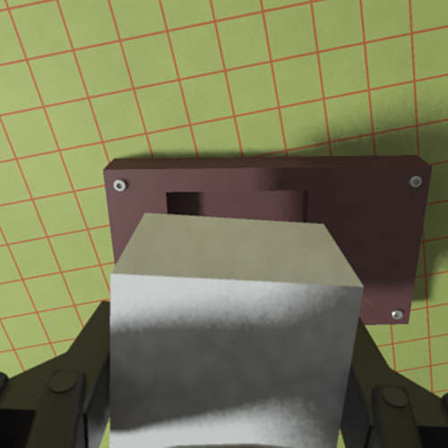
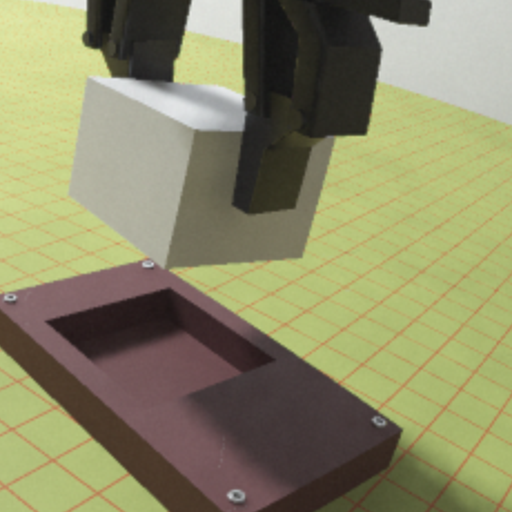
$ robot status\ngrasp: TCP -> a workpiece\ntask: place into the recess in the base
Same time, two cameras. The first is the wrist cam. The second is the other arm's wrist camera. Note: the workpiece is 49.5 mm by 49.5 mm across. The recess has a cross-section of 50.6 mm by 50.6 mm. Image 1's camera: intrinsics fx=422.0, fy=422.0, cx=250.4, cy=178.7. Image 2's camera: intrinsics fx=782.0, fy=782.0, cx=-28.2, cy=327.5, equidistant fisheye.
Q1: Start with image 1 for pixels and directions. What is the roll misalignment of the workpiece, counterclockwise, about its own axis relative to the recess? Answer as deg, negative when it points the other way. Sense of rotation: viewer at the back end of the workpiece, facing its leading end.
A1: -5
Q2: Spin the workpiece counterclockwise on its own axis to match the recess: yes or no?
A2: yes
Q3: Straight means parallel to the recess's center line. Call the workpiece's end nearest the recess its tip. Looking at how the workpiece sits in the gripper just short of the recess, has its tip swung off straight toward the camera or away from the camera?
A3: Its tip has swung 5° away from the camera.
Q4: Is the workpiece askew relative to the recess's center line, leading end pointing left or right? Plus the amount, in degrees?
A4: left, 1°
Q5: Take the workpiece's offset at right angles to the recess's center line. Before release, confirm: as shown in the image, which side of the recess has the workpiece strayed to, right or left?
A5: Left
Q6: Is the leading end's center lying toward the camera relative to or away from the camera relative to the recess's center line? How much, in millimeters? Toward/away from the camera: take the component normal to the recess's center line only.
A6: toward, 5 mm
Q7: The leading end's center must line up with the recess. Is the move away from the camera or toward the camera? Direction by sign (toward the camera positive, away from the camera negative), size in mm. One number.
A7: -5
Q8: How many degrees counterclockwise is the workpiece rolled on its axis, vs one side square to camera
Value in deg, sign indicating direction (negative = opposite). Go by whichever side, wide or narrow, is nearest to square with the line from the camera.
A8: -5
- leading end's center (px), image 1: (229,298)
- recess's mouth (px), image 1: (238,254)
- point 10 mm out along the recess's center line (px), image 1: (238,268)
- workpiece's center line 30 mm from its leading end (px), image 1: (230,369)
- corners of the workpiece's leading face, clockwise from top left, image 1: (144,212), (323,224), (302,374), (140,368)
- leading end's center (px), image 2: (184,225)
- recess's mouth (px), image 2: (160,340)
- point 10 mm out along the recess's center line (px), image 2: (164,311)
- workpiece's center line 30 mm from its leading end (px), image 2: (206,124)
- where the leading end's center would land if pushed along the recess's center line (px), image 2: (167,332)
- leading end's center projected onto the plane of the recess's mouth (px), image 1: (230,241)
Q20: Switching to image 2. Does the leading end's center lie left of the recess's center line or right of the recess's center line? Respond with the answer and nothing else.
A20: right
